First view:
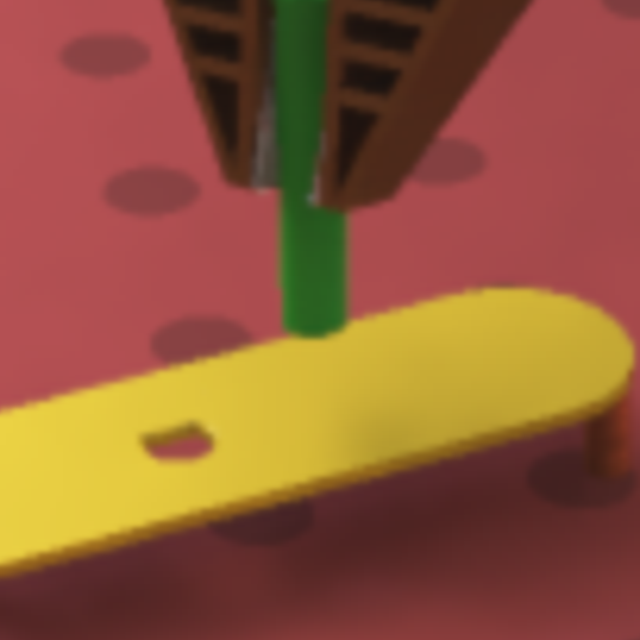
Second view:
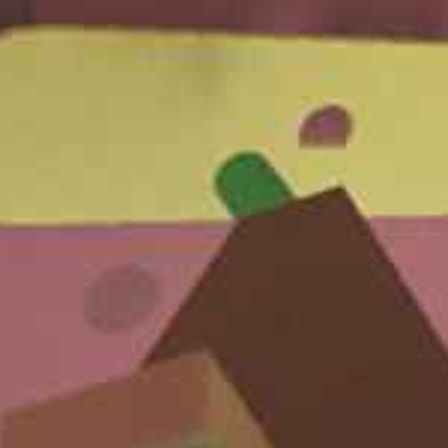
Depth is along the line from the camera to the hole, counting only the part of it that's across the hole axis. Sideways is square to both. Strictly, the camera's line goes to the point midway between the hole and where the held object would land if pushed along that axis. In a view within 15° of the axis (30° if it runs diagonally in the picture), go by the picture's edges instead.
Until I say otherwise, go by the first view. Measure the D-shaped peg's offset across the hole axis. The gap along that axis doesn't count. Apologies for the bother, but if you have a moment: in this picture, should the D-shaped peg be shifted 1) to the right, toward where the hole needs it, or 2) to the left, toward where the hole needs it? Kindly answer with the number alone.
2

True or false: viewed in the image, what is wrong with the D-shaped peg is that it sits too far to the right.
True

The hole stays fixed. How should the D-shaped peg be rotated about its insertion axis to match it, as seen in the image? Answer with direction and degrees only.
clockwise 38 degrees

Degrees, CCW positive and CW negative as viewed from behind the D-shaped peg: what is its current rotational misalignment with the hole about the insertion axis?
38°

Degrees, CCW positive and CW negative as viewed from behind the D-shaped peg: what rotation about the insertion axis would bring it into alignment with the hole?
-38°

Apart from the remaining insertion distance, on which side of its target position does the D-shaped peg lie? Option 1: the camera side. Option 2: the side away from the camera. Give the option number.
2

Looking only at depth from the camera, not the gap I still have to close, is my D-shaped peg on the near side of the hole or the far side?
It's on the far side.
